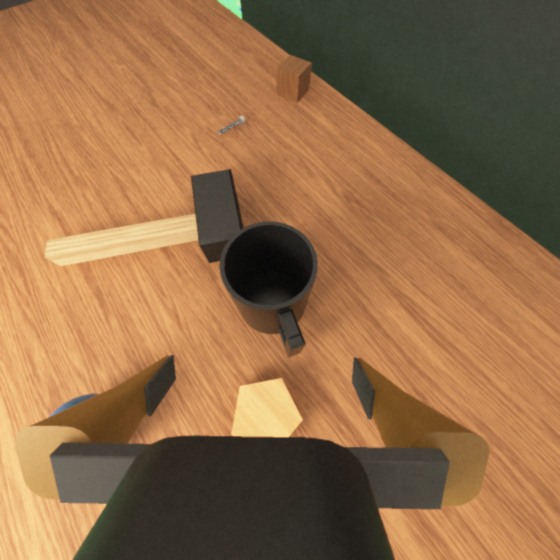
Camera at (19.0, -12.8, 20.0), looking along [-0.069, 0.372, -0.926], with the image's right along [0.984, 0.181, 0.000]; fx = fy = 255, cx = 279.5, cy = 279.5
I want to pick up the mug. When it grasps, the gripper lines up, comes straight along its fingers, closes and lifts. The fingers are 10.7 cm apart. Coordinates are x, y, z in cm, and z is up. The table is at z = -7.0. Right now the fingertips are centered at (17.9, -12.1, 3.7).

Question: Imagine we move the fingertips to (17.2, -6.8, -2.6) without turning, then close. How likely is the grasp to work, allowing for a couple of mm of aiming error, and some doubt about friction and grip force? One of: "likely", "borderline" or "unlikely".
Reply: borderline
